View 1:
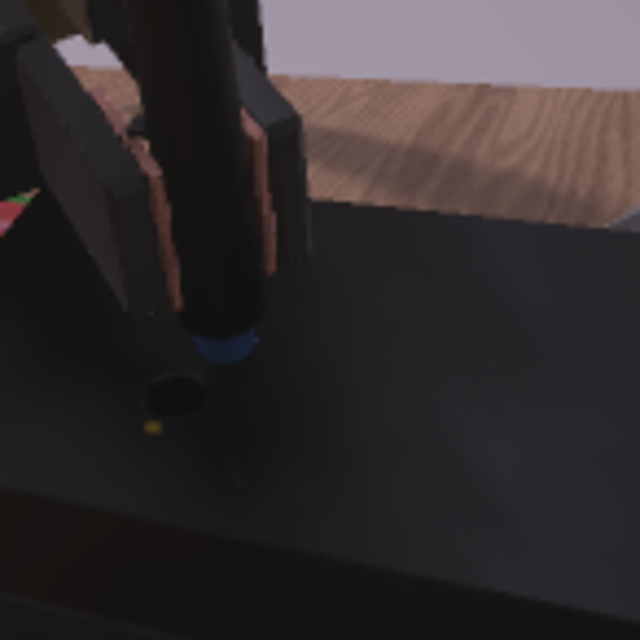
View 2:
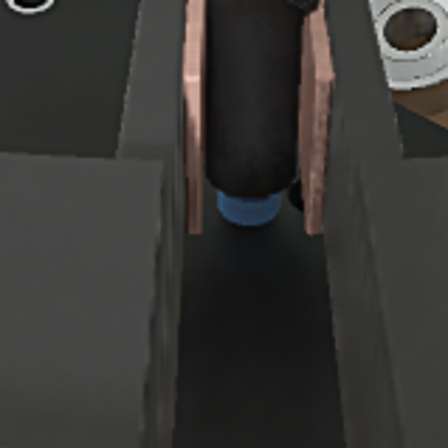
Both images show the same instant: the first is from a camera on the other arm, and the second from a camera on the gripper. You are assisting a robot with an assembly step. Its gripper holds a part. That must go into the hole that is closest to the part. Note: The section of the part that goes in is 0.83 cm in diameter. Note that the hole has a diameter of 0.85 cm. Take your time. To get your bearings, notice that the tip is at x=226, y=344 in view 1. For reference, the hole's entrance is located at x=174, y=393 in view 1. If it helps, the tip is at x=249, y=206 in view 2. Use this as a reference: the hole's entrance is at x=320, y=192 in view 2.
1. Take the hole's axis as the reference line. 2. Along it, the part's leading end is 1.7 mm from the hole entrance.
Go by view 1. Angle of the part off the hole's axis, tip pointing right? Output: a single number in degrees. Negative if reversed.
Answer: 0
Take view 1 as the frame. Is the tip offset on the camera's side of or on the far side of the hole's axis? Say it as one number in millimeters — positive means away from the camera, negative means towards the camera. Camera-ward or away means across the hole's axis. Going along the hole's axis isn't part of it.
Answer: +6.8
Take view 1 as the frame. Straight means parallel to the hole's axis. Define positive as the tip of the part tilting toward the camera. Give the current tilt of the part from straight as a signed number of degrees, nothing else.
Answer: -4
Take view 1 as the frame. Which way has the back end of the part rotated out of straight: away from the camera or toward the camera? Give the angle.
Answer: Toward the camera, 4°
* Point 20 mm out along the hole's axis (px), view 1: x=152, y=278
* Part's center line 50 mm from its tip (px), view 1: x=180, y=36
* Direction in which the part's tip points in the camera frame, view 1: [0.18, 0.69, 0.70]
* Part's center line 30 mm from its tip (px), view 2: x=254, y=23
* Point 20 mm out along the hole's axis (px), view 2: x=326, y=84
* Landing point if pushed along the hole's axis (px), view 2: x=249, y=214
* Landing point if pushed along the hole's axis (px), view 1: x=227, y=353
